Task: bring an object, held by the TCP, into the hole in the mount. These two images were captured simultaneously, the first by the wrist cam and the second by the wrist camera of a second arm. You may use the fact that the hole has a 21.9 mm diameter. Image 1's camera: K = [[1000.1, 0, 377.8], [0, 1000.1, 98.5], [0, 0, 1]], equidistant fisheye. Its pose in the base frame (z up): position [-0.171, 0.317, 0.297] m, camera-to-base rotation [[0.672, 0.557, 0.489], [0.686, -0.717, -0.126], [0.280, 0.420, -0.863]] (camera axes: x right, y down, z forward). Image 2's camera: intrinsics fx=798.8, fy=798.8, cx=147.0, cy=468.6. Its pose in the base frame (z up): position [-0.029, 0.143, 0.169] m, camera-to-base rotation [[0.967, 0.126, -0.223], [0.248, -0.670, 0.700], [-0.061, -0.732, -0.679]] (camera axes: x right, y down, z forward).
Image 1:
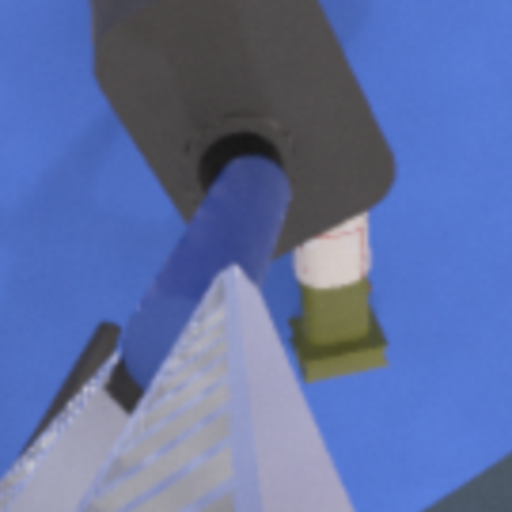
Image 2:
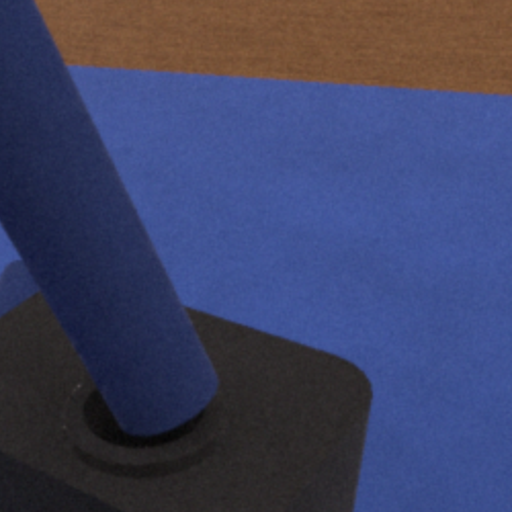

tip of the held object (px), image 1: (252, 192)
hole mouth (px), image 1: (240, 170)
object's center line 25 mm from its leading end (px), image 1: (239, 221)
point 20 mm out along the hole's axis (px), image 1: (254, 211)
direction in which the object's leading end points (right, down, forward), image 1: [0.00, -0.17, 0.99]
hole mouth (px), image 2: (143, 407)
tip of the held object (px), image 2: (167, 399)
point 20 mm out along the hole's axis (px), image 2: (135, 310)
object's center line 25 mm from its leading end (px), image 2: (100, 275)
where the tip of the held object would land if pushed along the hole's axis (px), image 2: (168, 416)
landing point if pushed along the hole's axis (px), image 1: (250, 185)
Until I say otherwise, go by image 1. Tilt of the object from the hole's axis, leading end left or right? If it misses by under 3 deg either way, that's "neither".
right
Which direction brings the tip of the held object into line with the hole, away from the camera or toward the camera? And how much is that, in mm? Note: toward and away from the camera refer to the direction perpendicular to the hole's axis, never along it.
5 mm toward
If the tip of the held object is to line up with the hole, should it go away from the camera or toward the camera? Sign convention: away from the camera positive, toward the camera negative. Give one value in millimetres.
-5
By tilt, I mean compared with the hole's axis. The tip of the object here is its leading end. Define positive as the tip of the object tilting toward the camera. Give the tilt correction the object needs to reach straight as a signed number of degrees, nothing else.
20
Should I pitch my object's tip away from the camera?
No.
